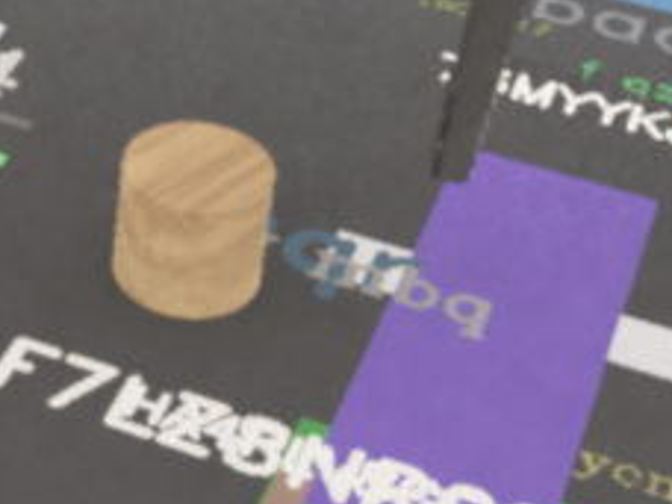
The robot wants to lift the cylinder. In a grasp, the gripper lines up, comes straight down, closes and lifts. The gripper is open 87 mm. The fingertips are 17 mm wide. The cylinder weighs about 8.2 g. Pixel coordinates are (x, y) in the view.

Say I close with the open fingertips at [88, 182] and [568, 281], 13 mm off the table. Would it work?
Yes
